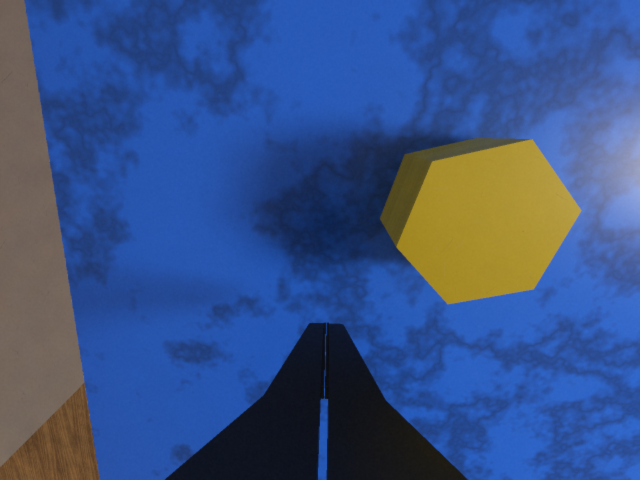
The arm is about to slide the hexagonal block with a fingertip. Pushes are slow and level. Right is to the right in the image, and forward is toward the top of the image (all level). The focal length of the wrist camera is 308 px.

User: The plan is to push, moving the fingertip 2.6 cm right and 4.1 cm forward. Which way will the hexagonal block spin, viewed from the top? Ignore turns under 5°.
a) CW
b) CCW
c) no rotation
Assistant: a

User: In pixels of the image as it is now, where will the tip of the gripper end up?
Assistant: (407, 222)

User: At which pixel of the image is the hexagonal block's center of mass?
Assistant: (463, 215)
